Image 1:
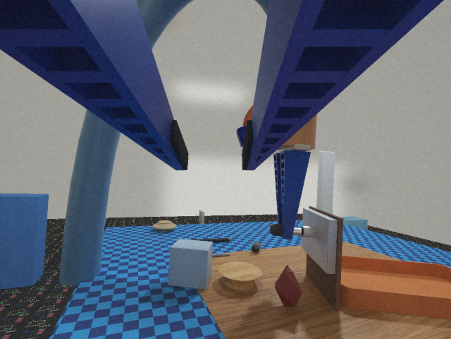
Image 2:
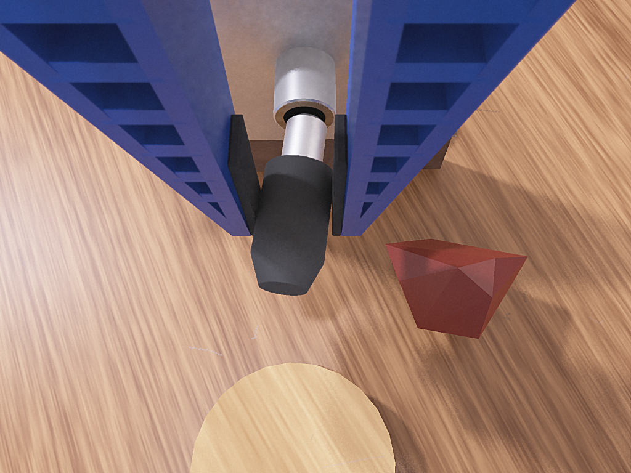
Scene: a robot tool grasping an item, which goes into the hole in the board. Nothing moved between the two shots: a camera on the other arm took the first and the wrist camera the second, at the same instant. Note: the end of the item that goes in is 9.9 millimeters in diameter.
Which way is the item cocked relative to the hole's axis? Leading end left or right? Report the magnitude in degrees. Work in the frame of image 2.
Right, 6.7°
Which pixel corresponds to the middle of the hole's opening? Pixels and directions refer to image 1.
(302, 231)
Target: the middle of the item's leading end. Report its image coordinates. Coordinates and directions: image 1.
(301, 232)
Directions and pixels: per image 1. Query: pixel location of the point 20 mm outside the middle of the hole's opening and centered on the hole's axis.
(287, 230)
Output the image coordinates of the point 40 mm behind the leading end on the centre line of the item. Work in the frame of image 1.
(271, 229)
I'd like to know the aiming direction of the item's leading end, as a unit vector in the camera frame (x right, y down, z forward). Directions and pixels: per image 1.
[0.99, 0.05, -0.14]
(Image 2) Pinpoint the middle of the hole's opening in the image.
(304, 118)
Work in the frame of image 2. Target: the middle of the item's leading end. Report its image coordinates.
(307, 121)
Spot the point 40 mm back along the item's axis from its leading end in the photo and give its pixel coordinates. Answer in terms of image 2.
(284, 278)
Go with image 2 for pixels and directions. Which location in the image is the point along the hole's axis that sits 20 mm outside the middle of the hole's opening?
(303, 192)
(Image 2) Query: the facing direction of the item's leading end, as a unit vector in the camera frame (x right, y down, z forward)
[0.12, -0.93, 0.35]
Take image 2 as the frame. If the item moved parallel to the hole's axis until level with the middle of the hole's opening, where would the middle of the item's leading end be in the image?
(307, 119)
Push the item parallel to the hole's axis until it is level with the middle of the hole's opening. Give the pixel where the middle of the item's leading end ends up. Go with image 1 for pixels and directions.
(302, 232)
